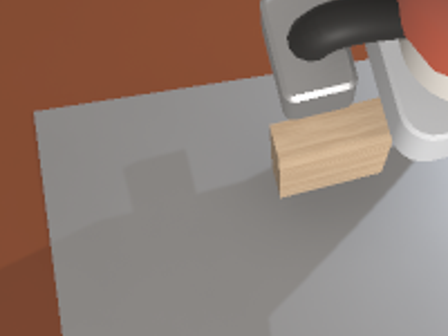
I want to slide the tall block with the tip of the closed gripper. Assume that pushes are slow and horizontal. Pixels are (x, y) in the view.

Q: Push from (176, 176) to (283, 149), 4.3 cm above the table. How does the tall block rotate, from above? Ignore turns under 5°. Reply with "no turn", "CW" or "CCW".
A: no turn
